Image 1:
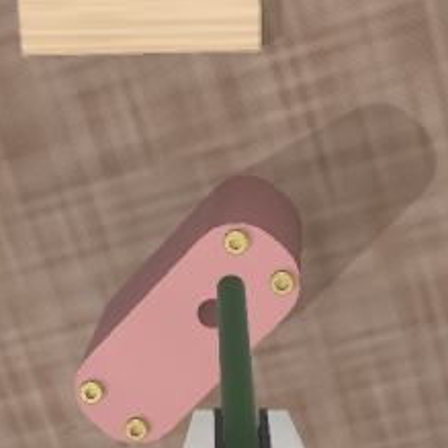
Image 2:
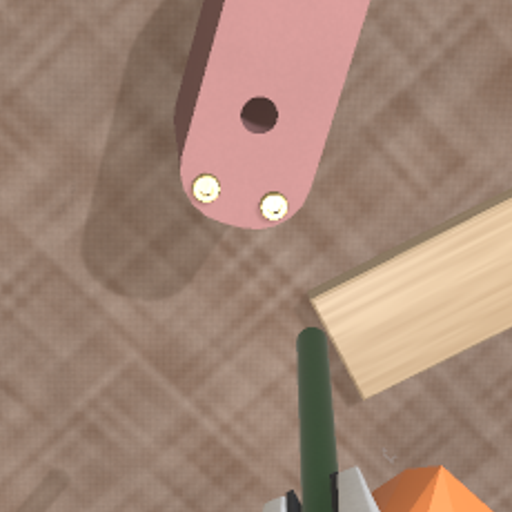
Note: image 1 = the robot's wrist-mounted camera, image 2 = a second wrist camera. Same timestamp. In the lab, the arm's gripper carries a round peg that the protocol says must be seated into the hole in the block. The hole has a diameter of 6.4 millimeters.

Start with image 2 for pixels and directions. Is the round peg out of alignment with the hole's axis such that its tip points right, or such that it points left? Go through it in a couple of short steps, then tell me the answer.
Tip at (311, 341)
50 mm back along its center line: (321, 498)
If it were straight, that would be at (360, 501)
The difference has a component of 36.6 px left
At about 8.46 px/mm, that's 36.6 / 8.46 = 4.3 mm
Its rear end leans asin(4.3 / 50) = 5° that way, so its tip points right
Answer: right
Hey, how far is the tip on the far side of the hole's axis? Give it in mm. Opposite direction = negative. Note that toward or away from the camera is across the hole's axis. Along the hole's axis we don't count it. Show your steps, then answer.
Image 2: tip at (311, 341), hole at (259, 115)
Image 1: tip at (230, 288), hole at (213, 313)
Let g be the gap along the axis, d the offset away from image 2's camera, and s the offset to the right in image 2
s ≈ -3.1 mm
In image 2 it looks 33.7 mm out along the axis: 0.25 g + 0.97 d + 0.02 s = 33.7
In image 1 it looks -4.7 mm out along the axis: 0.35 g - 0.93 d + 0.05 s = -4.7
Solving: g = 47.2 mm, d = 22.6 mm
Answer: 22.6
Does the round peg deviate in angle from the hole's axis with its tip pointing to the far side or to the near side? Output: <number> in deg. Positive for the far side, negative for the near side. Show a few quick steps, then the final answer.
Tip at (311, 341)
50 mm back along its center line: (321, 498)
If it were straight, that would be at (360, 501)
The difference has a component of 13.8 px to the near side
At about 7.37 px/mm, that's 13.8 / 7.37 = 1.9 mm
Its rear end leans asin(1.9 / 50) = 2° that way, so its tip points to the far side
Answer: 2
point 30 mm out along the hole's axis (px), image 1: (201, 371)
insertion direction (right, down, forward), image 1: [0.08, -0.38, 0.92]
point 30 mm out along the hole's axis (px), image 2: (275, 162)
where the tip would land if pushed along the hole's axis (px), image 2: (281, 241)
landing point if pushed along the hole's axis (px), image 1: (244, 208)
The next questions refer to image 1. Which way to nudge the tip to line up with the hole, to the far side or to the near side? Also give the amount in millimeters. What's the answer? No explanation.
far side, 22.9 mm
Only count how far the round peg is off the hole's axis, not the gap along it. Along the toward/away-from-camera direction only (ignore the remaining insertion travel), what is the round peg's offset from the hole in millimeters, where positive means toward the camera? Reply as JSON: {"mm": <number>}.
{"mm": 22.9}
